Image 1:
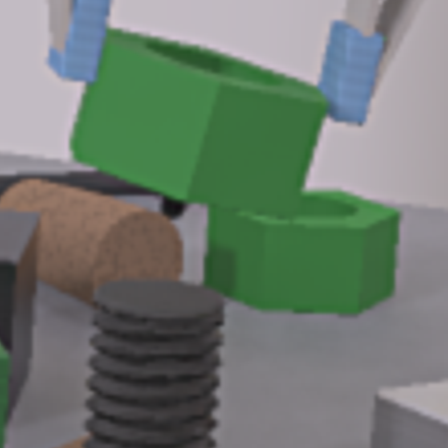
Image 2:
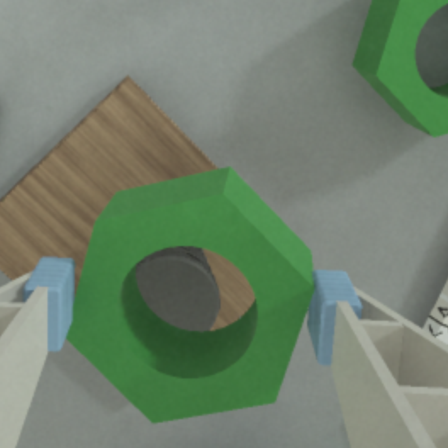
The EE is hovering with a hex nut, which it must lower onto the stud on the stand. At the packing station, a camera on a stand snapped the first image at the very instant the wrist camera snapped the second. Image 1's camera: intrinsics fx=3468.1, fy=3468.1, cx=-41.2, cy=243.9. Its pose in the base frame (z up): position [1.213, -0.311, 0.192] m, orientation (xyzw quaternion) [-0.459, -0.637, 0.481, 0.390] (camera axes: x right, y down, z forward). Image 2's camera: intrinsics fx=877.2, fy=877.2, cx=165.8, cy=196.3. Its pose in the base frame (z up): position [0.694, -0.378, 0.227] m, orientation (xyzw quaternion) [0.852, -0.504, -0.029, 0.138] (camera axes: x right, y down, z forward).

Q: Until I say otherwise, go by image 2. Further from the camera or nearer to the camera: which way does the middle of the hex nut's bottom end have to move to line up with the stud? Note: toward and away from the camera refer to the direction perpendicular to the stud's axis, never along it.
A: Further

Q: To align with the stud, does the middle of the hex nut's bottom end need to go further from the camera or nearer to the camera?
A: Further

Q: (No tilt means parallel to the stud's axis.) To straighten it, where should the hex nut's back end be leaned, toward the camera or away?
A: It should be leaned away from the camera.

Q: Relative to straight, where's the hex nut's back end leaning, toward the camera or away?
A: It's leaning toward the camera.

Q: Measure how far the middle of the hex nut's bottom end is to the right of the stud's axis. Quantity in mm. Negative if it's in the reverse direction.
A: 7.6

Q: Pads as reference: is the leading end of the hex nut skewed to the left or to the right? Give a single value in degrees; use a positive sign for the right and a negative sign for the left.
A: 5

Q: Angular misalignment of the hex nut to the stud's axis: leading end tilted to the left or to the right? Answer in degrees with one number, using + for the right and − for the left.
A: 12

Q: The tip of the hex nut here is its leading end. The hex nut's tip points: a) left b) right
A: b
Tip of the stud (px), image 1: (159, 293)
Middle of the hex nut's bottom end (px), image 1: (179, 180)
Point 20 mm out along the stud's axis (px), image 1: (167, 182)
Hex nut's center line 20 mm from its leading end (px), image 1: (212, 66)
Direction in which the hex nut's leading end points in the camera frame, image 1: [-0.27, 0.95, 0.18]
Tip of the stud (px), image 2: (169, 305)
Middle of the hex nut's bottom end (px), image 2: (197, 273)
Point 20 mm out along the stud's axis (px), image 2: (178, 343)
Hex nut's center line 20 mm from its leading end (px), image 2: (186, 312)
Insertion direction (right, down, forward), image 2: [-0.09, -0.26, 0.96]
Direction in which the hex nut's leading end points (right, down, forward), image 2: [0.13, -0.26, 0.96]
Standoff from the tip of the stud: 24.1 mm
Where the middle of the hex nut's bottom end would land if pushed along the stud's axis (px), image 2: (183, 234)
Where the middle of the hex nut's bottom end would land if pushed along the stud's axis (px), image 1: (169, 318)

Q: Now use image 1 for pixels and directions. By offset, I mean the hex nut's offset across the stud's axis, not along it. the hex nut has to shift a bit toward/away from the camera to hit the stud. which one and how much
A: away, 16.8 mm

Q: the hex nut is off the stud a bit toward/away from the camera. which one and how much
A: toward, 16.8 mm
